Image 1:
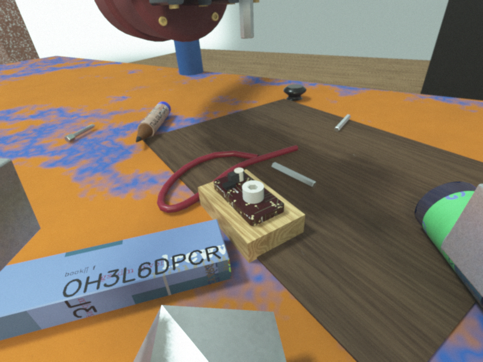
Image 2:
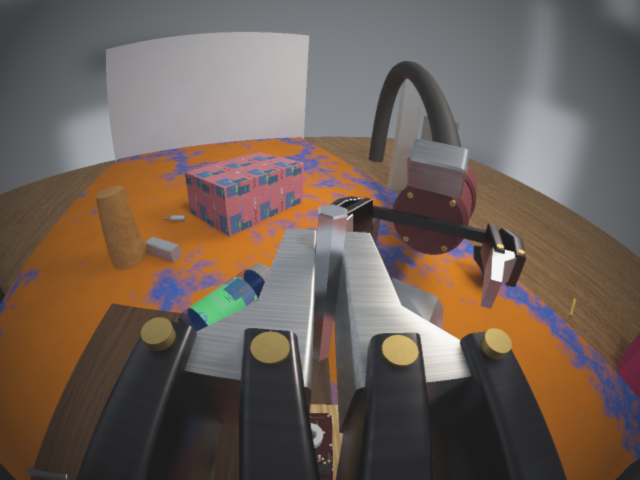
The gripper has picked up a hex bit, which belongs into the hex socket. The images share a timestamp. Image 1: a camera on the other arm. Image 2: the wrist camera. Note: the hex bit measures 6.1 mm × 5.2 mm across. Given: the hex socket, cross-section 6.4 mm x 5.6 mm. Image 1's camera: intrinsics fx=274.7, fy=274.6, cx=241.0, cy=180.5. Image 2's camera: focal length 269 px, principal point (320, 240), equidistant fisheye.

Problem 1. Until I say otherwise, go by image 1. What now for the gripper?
It's lined up and straight, so guide it straight in.
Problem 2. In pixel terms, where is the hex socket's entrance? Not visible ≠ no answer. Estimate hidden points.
(253, 186)
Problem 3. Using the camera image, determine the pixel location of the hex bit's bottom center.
(247, 38)
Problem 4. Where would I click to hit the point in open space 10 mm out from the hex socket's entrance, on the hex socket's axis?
(252, 172)
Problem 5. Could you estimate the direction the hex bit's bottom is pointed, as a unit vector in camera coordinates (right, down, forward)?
[0.05, 0.83, 0.55]
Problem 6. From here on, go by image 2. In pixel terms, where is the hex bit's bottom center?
(319, 353)
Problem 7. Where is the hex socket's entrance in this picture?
(310, 434)
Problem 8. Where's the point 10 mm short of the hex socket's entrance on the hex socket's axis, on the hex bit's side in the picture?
(310, 429)
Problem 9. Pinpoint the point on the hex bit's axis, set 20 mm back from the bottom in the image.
(323, 305)
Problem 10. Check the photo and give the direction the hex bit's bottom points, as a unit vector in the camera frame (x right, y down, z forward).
[-0.06, 0.85, 0.52]
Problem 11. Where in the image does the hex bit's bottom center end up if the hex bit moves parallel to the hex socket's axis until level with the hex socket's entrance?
(310, 434)
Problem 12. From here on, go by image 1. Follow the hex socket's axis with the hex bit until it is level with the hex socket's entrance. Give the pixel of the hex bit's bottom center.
(252, 186)
